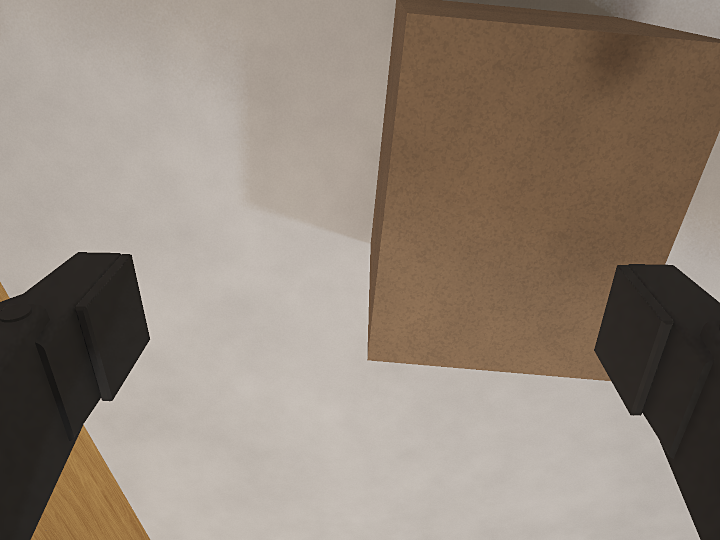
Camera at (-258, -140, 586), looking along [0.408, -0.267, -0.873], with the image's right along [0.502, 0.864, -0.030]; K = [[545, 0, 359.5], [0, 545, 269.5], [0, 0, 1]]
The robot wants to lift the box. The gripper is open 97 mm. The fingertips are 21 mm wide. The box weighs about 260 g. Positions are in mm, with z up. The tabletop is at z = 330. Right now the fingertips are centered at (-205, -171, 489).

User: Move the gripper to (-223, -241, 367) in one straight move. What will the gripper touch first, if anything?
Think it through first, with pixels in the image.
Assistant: Path of the gripper's tip: (371, 303) to (211, 184)
Height above the table: 159 mm to 37 mm
After 73 mm, a finger hits the box at (415, 195).
Answer: The box

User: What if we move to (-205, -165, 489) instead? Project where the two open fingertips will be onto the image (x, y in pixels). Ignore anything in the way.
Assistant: (164, 285) and (633, 296)

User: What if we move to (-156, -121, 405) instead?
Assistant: (428, 217) and (701, 223)

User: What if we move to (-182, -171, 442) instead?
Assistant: (250, 272) and (572, 279)
